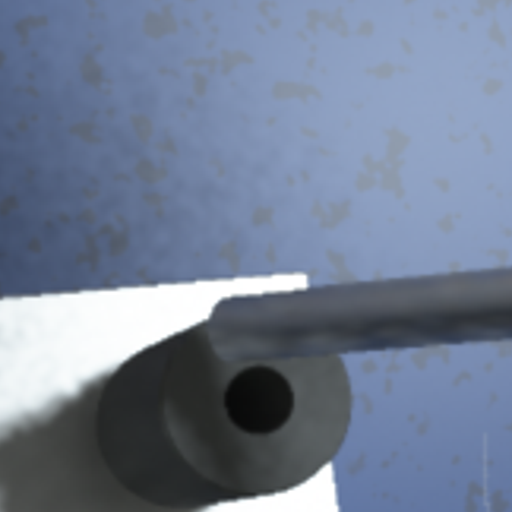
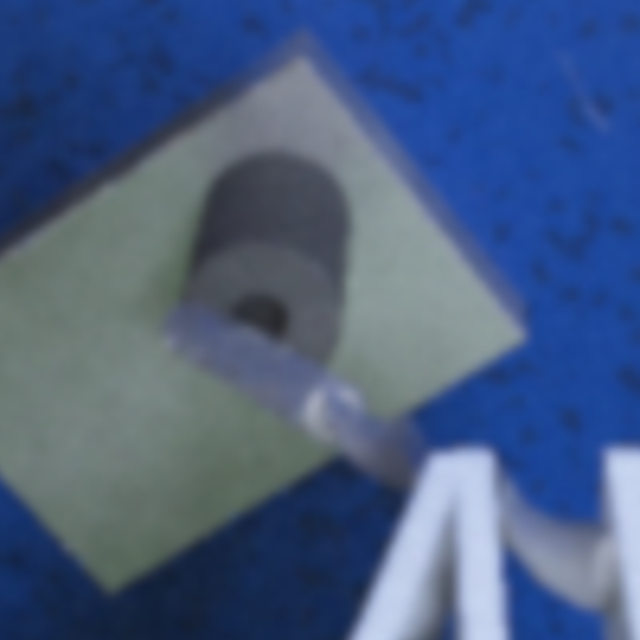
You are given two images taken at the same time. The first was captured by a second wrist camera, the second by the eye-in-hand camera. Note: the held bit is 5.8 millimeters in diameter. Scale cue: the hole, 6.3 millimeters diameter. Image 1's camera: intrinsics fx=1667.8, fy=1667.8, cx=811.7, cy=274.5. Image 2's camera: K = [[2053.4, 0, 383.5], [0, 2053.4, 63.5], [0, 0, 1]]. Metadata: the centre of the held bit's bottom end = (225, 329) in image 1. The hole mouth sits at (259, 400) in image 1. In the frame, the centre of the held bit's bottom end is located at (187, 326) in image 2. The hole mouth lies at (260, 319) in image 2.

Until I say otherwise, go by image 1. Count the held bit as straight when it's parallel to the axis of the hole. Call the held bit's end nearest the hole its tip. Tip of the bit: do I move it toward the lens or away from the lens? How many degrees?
Away from the lens, 30.2°

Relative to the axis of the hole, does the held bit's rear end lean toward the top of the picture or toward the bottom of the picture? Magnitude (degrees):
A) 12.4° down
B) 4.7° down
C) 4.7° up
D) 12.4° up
A

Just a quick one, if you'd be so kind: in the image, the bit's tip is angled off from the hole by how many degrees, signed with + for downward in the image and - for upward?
-12.4°

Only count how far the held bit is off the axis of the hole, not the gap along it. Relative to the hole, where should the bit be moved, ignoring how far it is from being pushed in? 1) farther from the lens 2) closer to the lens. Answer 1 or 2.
1
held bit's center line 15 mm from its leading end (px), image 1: (369, 316)
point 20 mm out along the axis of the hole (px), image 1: (337, 376)
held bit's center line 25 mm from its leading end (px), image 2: (290, 387)
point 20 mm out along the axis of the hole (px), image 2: (243, 422)
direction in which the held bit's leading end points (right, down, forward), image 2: [-0.46, -0.11, 0.88]
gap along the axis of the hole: 6 mm
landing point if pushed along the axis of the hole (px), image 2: (194, 297)
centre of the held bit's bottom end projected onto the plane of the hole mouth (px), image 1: (205, 338)
